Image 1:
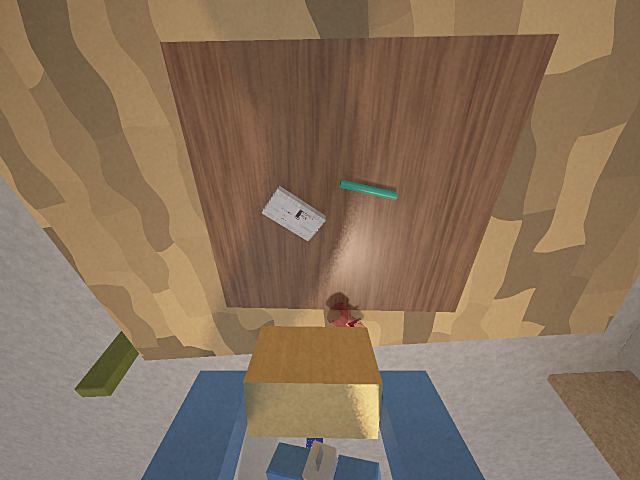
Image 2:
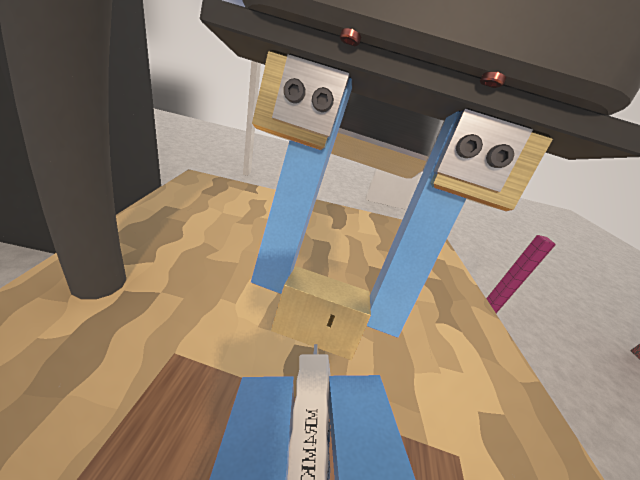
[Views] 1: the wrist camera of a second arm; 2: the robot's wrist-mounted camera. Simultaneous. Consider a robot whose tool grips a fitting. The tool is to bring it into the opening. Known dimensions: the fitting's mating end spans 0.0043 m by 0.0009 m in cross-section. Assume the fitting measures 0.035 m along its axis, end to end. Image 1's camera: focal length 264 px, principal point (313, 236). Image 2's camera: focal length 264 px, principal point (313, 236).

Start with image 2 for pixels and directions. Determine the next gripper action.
Swing the fitting's tail end 7 degrees to the left and 10 degrees nearer to the camera, pivoting on its tip. Turn it 21 degrees clockwise, as seen from its tail end. Move the fitting 2.5 mm to the right. Then guide it straight in.
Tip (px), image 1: (316, 451)
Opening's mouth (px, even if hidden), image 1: (326, 410)
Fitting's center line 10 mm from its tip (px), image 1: (321, 470)
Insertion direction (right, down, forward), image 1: [0.00, -0.95, -0.30]
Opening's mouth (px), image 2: (330, 321)
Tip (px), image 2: (316, 349)
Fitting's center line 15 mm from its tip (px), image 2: (313, 404)
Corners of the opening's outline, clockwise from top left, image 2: (330, 314), (335, 315), (330, 327), (326, 326)
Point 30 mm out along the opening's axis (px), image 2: (316, 400)
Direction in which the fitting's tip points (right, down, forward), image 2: [0.06, -0.46, 0.89]
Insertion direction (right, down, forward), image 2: [0.17, -0.28, 0.95]
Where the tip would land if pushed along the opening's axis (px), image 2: (323, 318)
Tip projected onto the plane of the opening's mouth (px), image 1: (317, 410)

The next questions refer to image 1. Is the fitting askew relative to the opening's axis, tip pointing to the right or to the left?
Left

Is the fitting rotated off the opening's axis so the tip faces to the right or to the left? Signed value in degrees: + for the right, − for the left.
-8
